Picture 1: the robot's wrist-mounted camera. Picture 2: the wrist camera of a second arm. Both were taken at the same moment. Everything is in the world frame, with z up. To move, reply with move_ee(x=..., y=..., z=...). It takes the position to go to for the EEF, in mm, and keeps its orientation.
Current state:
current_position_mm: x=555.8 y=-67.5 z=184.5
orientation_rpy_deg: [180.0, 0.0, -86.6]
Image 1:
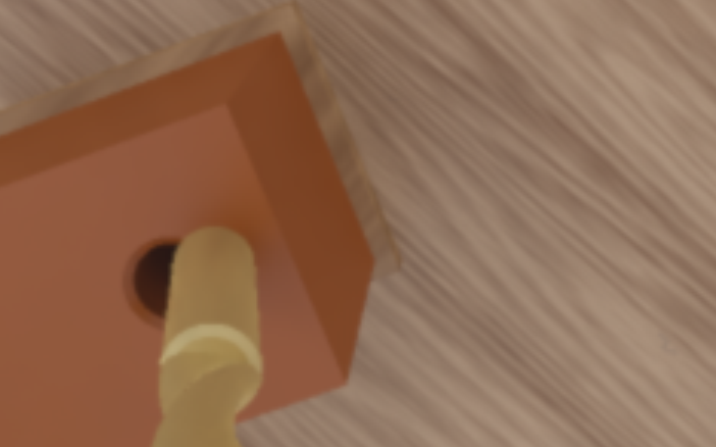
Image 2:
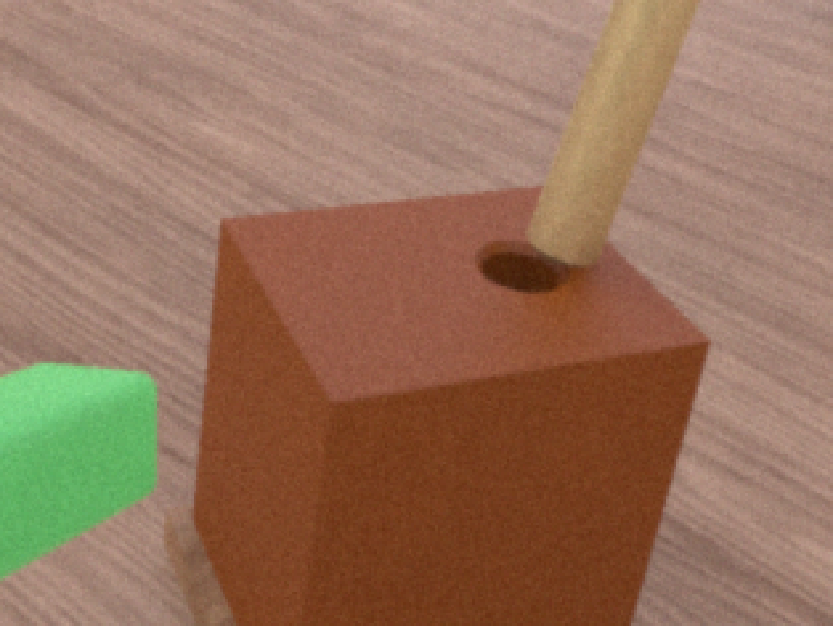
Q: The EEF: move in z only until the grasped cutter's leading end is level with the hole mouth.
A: move_ee(x=555.8, y=-67.5, z=183.6)

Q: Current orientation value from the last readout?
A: [180.0, 0.0, -86.6]

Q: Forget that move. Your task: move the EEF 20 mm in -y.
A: move_ee(x=555.8, y=-87.5, z=184.5)
